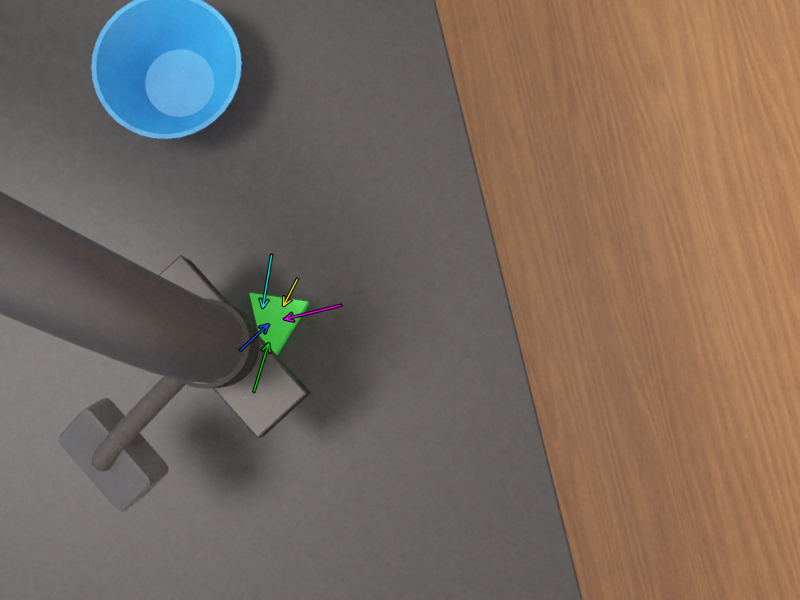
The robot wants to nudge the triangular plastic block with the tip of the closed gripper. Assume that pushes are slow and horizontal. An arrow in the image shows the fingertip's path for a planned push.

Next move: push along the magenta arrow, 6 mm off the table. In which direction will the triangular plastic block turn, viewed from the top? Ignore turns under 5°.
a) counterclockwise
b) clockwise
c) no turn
a
